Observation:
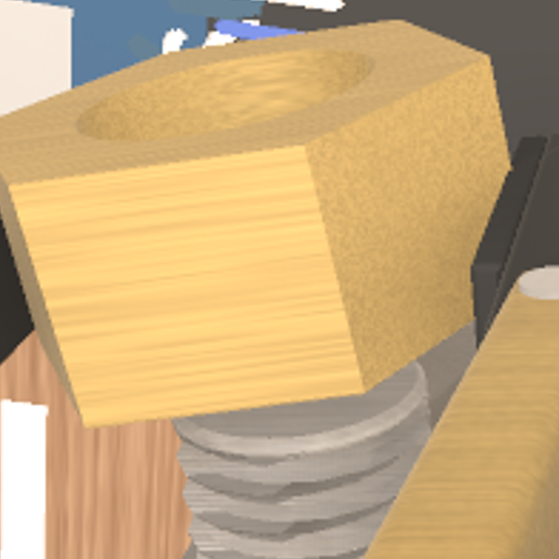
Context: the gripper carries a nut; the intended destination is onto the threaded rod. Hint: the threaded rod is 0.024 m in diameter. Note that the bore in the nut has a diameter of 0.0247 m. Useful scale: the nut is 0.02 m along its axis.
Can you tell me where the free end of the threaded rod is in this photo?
(299, 384)
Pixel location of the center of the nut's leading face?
(285, 314)
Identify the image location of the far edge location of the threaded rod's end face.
(294, 339)
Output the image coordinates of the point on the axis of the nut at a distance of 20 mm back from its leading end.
(228, 96)
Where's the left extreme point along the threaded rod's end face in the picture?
(178, 400)
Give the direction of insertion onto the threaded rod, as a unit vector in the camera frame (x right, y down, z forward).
[0.02, 0.93, 0.37]
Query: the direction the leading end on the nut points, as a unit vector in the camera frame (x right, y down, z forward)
[0.14, 0.92, 0.37]
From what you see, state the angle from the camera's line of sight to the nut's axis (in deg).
70°
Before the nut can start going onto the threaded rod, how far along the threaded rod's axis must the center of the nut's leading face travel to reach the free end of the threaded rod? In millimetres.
9.3 mm
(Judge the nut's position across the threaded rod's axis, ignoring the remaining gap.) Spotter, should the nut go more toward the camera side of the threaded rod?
No
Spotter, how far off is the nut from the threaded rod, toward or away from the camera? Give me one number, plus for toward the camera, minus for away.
+5.2 mm
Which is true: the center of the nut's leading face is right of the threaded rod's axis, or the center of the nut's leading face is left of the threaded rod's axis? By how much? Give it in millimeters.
Left, 0.5 mm
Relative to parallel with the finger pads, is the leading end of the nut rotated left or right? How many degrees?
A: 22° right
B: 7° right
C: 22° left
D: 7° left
B
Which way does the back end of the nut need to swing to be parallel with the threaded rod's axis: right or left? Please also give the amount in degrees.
Right, 7°
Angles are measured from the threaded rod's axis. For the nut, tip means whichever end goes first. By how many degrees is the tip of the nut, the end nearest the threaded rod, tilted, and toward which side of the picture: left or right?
7° to the right
